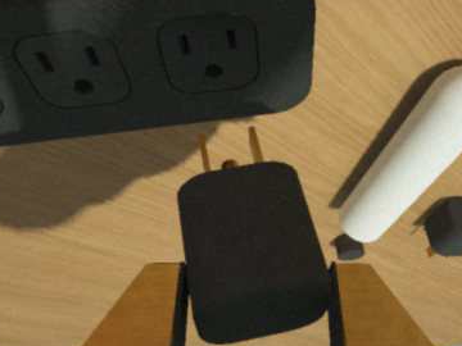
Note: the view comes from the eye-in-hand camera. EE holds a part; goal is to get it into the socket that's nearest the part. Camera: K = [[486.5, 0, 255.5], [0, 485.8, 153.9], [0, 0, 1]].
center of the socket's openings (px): (210, 56)
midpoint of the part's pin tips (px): (227, 150)
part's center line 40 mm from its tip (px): (260, 294)
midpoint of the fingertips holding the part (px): (257, 270)
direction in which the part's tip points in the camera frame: [-0.21, -0.77, 0.60]
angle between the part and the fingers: 13°
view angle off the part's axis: 52°
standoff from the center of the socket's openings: 26 mm
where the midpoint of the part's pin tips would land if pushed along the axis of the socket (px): (221, 76)

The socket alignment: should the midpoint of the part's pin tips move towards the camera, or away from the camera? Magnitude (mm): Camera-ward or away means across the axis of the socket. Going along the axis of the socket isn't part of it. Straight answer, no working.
towards, 8 mm

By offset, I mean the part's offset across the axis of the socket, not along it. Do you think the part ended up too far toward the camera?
No

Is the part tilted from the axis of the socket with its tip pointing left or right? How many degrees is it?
left, 6°

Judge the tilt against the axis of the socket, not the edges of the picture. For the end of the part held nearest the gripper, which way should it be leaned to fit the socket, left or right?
left

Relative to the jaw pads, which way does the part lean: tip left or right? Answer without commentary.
left

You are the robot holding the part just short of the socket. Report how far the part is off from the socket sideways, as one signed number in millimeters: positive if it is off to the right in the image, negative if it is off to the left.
+3 mm

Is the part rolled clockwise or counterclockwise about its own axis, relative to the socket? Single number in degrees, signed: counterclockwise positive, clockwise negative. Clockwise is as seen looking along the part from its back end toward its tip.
-3

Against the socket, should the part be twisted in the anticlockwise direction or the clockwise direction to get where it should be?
anticlockwise

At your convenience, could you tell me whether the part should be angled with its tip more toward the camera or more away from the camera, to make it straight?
Toward
